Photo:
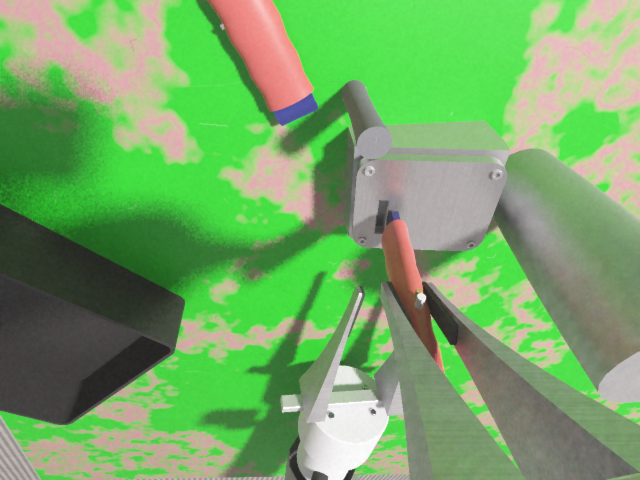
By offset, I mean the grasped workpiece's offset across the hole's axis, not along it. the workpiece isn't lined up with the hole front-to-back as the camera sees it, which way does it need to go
forward, toward the camera
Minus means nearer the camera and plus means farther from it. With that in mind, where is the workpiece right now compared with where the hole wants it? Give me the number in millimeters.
+4.0 mm
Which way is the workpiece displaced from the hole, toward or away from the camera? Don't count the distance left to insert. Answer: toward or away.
away
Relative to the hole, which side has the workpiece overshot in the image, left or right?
Right
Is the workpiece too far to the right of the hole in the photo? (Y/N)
Y
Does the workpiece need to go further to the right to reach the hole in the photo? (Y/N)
N
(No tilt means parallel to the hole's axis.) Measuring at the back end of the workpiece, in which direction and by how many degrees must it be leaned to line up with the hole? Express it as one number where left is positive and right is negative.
+3°
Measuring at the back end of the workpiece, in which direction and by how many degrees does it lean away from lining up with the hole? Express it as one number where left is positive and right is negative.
-3°
